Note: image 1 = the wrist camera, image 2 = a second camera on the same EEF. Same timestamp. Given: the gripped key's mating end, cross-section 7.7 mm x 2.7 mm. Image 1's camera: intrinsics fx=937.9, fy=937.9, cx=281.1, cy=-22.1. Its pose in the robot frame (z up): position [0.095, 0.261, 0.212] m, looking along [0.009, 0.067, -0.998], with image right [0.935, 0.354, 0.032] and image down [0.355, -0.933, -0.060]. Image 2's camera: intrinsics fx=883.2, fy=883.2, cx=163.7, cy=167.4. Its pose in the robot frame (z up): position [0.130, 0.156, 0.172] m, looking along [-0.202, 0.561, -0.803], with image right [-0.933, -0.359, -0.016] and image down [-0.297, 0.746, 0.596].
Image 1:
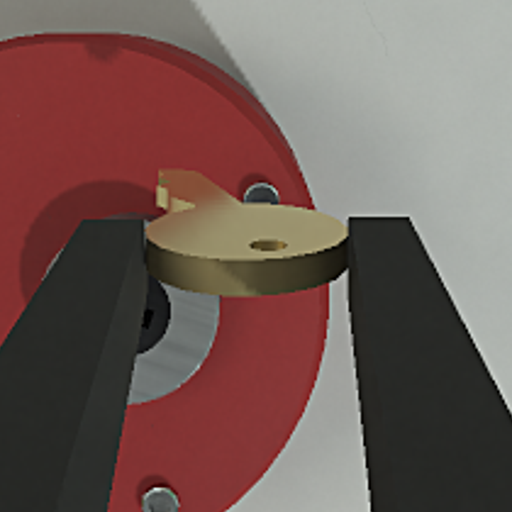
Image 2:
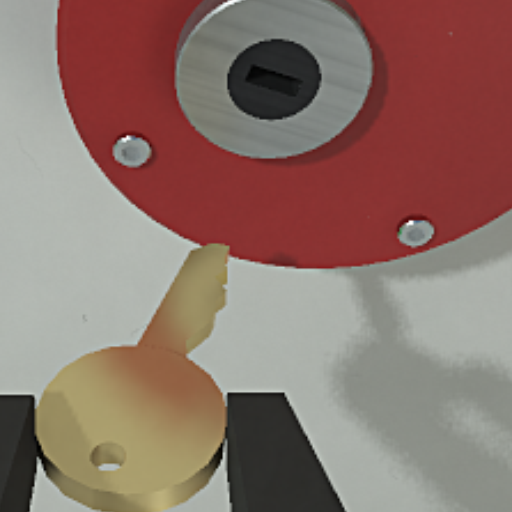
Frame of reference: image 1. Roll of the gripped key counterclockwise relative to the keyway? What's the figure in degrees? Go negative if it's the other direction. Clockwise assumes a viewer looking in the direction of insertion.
19

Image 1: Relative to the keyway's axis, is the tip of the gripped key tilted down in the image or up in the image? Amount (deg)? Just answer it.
up, 4 degrees

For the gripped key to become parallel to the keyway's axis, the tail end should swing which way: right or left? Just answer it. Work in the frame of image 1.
left

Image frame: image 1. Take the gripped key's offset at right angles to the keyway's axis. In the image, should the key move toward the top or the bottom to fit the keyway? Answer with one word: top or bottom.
bottom

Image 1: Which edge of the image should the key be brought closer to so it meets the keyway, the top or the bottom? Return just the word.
bottom
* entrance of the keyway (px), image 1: [127, 312]
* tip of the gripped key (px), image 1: [166, 178]
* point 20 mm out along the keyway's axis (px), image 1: [108, 355]
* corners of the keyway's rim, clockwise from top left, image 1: [106, 294], [154, 310], [148, 329], [100, 313]
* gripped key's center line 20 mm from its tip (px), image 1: [206, 211]
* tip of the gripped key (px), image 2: [221, 251]
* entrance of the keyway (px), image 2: [273, 80]
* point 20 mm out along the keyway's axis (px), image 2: [286, 161]
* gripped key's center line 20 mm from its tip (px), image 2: [176, 338]
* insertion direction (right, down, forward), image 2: [0.02, -0.60, 0.80]
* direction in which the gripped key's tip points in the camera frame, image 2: [0.35, -0.50, 0.79]
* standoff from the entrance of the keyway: 12.1 mm
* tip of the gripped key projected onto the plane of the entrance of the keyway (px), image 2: [218, 201]
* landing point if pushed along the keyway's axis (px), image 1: [173, 166]

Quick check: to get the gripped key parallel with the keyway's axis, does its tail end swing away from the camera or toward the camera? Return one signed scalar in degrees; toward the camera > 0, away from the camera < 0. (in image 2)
-7

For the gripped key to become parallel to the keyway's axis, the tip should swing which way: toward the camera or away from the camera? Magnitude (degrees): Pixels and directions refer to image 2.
toward, 7 degrees

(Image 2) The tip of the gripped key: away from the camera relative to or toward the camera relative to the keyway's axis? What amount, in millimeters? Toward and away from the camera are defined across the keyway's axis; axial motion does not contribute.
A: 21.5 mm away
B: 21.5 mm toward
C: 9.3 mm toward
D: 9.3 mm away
A

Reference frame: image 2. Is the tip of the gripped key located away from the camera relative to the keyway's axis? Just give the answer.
yes
